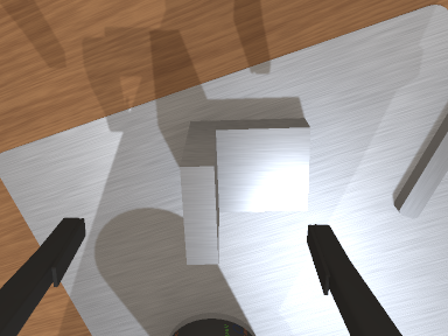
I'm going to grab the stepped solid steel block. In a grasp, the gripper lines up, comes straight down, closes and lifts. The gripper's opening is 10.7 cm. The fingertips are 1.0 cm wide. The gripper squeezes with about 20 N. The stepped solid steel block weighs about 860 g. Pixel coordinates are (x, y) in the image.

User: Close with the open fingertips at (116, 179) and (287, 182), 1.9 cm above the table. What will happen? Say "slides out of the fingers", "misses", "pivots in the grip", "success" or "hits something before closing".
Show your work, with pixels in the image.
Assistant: Way in: clear.
The fingers overlap it by 4.0 cm from their tips.
Width at the pads: 1.7 cm
Once gripped, the pads press on it head-on.
Weight: about 860 g
Center of mass: (232, 175), 1.7 cm horizontally from the middle of where it's gripped
The pads can hold that.
Answer: success
